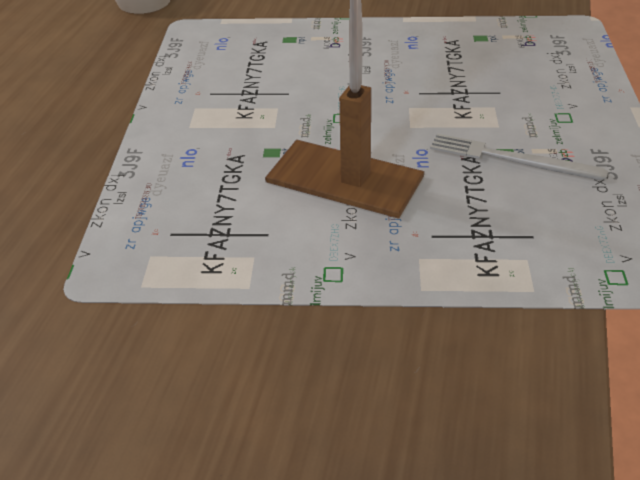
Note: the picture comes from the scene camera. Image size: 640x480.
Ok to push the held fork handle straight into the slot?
Yes. It's lined up and straight, so slide it straight in.

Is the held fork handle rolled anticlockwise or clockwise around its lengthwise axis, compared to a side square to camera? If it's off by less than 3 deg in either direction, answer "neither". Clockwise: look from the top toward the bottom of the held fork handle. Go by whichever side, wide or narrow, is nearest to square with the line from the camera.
clockwise
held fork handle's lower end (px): (355, 89)
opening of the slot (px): (355, 92)
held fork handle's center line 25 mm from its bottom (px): (355, 55)
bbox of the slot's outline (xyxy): [346, 86, 364, 98]
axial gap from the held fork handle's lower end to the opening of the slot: 2 mm
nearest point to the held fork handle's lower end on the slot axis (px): (355, 89)
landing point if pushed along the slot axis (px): (355, 92)
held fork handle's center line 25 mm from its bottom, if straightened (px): (355, 55)
